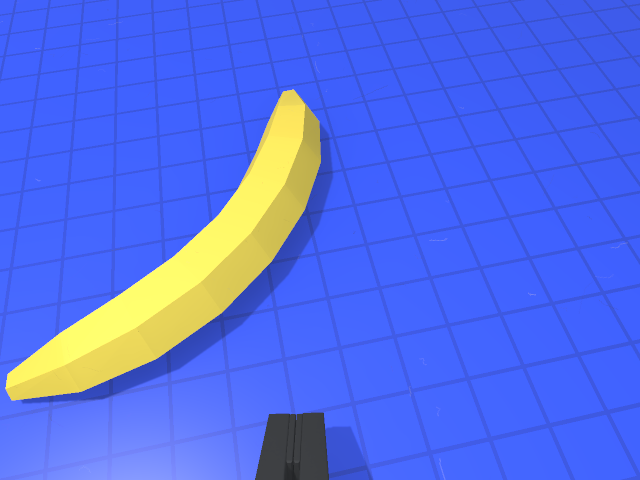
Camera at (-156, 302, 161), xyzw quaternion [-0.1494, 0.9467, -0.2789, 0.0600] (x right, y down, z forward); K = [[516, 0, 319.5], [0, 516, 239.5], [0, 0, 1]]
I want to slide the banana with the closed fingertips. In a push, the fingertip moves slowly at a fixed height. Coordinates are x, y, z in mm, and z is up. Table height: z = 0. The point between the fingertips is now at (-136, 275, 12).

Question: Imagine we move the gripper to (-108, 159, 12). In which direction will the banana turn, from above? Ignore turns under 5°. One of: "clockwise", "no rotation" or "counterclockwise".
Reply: no rotation

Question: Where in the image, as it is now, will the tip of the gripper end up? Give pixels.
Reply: (330, 126)
